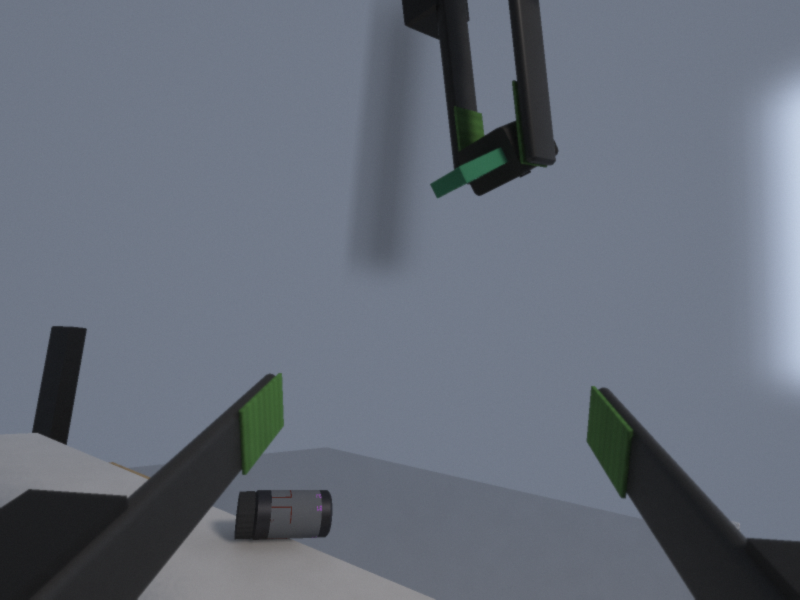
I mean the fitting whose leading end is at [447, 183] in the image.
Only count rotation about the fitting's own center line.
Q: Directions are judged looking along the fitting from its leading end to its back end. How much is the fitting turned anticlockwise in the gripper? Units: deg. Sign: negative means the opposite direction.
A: 10
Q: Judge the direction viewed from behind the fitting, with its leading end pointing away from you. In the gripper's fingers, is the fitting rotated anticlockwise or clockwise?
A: Clockwise
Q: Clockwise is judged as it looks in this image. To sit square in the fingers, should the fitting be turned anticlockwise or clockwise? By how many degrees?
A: Clockwise, 10°
